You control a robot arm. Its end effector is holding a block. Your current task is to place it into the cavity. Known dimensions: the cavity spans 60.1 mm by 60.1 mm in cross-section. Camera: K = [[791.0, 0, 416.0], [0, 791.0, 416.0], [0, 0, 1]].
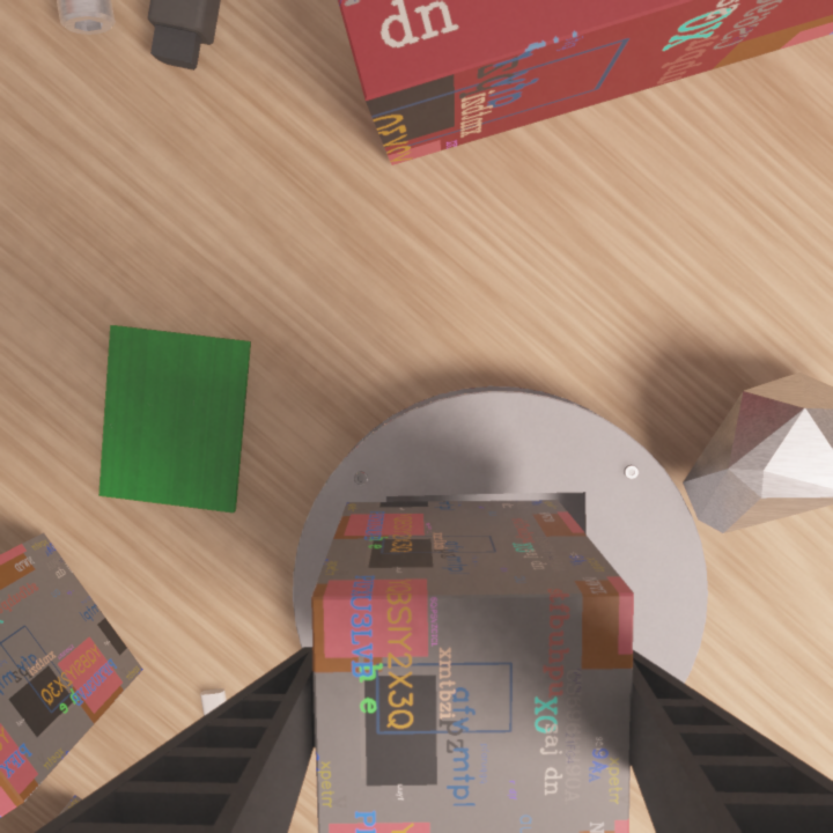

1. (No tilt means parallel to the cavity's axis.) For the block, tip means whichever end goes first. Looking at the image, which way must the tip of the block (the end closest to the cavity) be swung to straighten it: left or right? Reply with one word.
right

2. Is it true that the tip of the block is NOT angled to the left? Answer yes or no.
no

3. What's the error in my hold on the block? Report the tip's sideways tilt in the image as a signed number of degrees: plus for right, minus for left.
-3°

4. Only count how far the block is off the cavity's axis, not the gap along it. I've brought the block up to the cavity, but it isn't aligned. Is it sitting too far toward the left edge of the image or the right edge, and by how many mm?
The left edge, 10.2 mm

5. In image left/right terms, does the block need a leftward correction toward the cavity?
No

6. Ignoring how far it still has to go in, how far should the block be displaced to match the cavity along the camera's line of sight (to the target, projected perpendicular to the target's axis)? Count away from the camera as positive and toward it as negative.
+5.0 mm

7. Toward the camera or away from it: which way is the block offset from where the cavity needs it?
Toward
